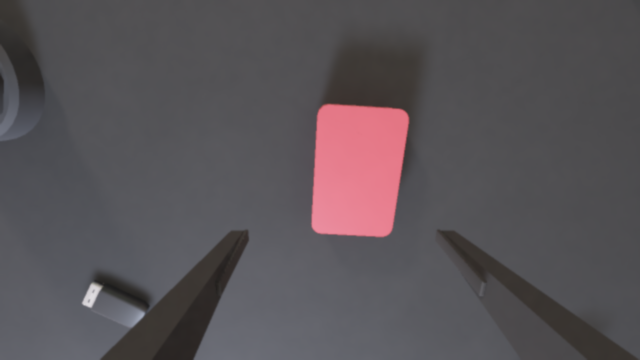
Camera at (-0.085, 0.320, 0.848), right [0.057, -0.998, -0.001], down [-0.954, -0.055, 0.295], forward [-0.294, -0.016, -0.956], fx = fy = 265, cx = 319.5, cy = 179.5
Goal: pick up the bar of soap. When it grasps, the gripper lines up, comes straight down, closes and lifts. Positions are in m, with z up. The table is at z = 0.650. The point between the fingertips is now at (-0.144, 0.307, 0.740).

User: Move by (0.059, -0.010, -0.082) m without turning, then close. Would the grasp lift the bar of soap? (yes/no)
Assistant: no

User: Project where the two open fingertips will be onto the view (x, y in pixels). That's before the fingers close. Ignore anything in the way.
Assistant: (292, 100) and (416, 100)

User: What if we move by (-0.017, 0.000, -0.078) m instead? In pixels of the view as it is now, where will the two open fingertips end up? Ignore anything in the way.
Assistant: (275, 204) and (388, 204)

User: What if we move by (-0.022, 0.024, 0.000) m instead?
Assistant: (200, 273) and (377, 273)
